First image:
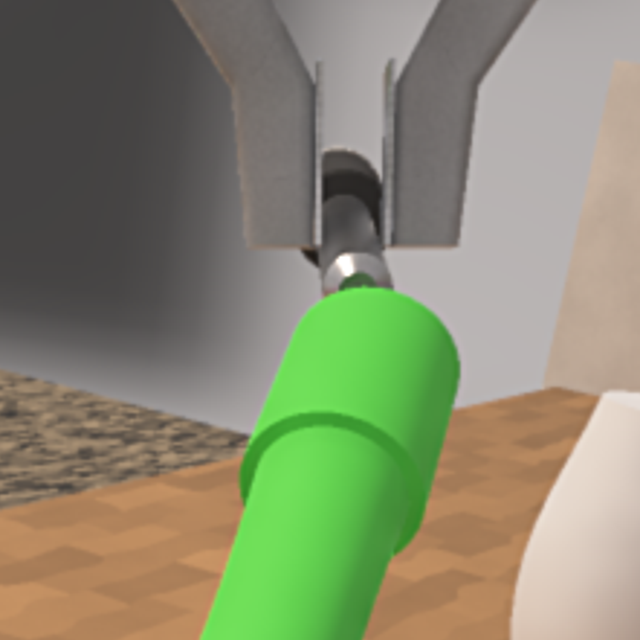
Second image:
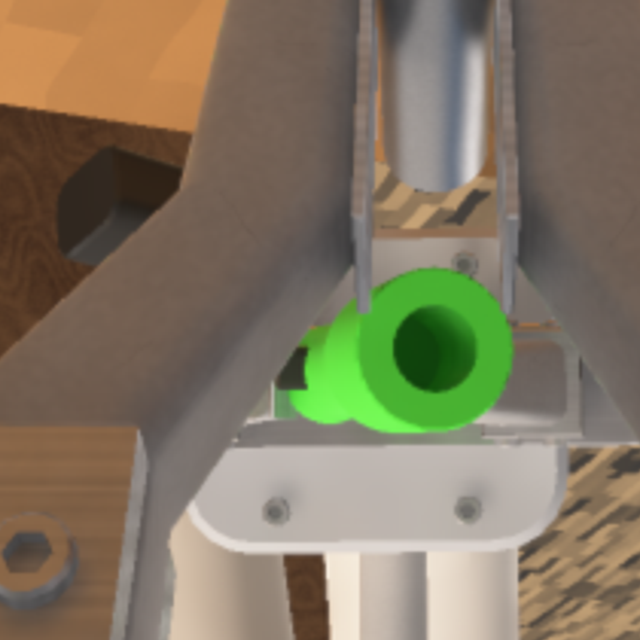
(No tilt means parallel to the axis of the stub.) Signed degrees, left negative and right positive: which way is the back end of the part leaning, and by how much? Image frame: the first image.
-12°
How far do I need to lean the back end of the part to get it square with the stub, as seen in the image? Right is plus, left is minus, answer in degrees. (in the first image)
12°
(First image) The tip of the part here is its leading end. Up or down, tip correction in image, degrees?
Down 19°
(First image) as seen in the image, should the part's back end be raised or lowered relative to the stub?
it should be raised.
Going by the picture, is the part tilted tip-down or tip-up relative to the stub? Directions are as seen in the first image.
tip-up
